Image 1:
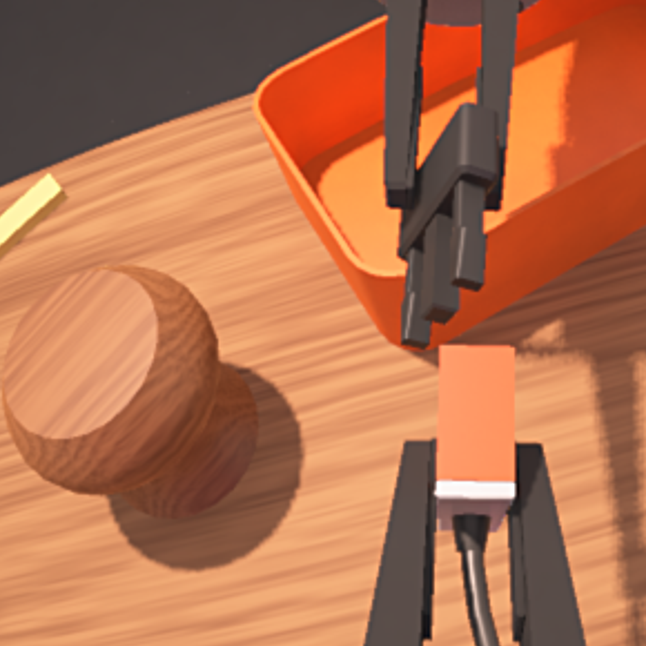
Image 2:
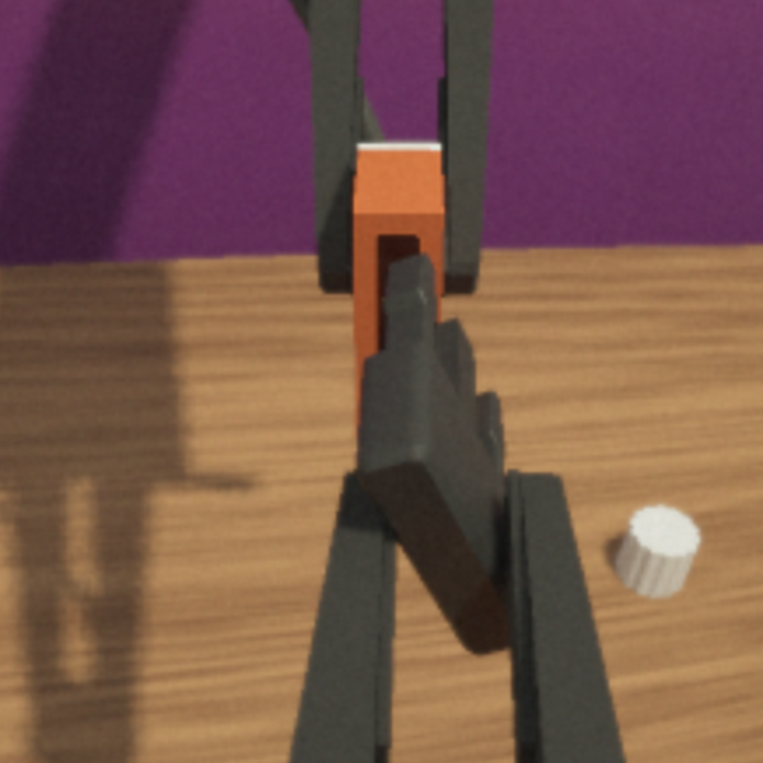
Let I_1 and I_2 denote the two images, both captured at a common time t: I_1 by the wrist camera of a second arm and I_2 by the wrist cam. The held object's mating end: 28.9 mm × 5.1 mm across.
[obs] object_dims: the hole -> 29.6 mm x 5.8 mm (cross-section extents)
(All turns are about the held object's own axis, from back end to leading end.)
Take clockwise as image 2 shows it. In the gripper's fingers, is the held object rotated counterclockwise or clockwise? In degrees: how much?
23° counterclockwise
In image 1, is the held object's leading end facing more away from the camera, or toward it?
Toward
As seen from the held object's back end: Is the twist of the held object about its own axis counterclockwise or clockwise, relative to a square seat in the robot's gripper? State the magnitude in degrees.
23° counterclockwise
